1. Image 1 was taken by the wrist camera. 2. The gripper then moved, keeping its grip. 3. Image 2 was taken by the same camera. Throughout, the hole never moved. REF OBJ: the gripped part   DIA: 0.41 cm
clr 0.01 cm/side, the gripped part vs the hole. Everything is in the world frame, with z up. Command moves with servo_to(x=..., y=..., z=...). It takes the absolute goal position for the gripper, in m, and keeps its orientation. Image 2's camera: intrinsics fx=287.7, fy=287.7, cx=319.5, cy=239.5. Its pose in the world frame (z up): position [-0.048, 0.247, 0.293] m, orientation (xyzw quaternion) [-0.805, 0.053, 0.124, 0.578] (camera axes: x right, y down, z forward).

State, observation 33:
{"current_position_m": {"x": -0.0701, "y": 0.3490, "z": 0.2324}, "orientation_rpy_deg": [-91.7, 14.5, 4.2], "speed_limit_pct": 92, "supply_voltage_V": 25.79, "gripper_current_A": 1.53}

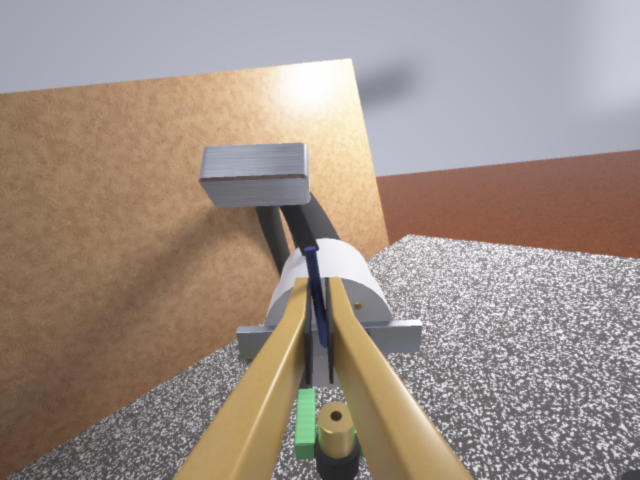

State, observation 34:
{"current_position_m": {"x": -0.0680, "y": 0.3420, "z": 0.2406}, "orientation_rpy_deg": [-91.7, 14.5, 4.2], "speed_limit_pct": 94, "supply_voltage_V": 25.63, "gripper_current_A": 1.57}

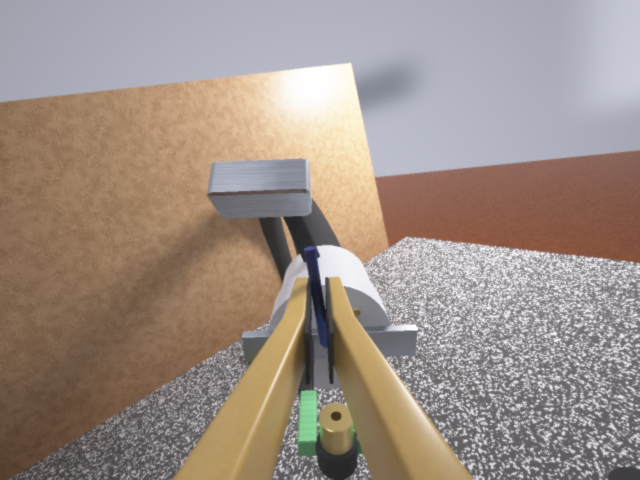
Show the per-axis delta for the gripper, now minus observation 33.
{"x": 0.0021, "y": -0.0070, "z": 0.0082}

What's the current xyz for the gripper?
{"x": -0.0680, "y": 0.3420, "z": 0.2406}
